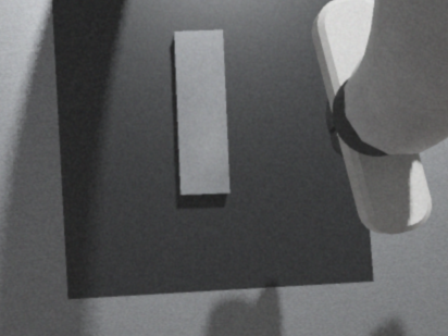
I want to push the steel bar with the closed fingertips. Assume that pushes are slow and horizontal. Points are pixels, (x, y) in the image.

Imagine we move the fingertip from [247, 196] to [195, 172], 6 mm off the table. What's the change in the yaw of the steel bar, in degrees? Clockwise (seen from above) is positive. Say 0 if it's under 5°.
23

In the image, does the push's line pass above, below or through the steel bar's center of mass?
Below it

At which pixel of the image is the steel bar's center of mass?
[201, 113]

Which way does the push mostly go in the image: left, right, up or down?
left
